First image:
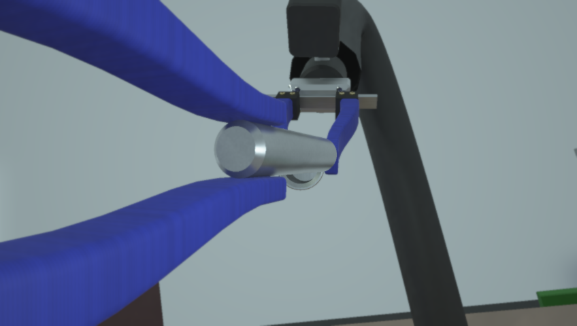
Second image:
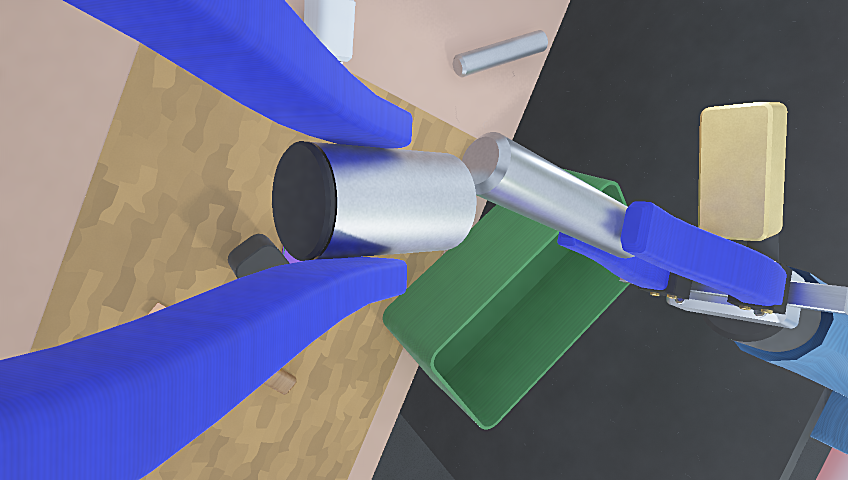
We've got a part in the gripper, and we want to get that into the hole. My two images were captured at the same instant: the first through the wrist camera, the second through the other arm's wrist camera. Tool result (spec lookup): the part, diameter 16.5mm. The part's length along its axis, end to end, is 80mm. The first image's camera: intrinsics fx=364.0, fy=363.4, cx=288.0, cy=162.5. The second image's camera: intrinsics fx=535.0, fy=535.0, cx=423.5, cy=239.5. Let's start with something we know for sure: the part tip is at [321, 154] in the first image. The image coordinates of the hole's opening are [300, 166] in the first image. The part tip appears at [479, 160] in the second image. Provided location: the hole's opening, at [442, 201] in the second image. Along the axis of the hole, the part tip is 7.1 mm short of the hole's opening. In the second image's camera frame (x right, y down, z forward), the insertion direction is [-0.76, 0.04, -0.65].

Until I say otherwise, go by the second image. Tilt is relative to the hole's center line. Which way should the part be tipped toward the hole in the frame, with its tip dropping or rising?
dropping
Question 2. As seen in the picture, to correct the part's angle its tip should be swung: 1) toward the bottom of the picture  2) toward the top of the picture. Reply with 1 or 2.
1
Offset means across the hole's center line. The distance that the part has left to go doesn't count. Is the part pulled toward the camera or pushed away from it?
pulled
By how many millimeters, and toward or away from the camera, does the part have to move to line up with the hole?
5 mm away from the camera.
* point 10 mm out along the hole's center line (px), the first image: [298, 166]
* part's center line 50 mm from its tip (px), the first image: [279, 151]
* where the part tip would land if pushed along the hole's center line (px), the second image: [459, 158]
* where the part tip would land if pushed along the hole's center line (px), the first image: [321, 155]
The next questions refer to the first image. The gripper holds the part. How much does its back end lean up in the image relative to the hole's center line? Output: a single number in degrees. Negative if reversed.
0
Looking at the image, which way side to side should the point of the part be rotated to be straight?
Left
